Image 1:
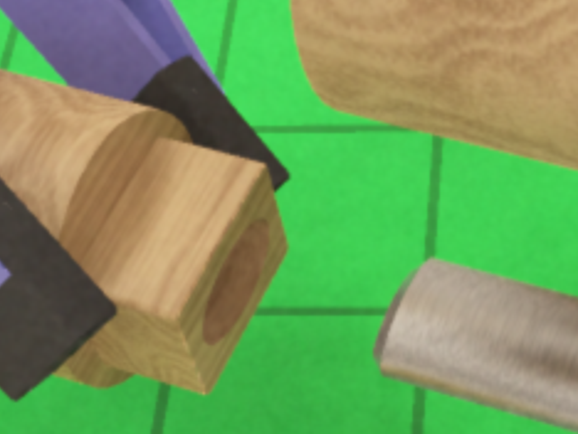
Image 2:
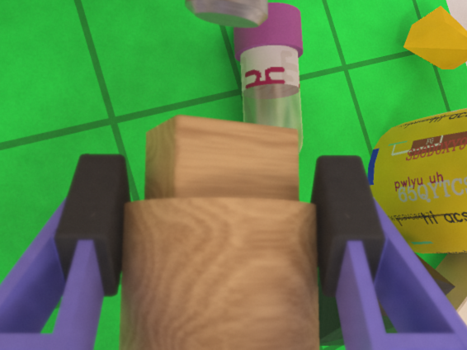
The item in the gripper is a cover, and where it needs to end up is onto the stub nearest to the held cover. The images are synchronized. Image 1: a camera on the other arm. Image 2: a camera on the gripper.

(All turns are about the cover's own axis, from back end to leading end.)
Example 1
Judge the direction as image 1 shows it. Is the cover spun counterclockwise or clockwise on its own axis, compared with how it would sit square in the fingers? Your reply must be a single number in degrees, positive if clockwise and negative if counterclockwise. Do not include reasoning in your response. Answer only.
-26.4
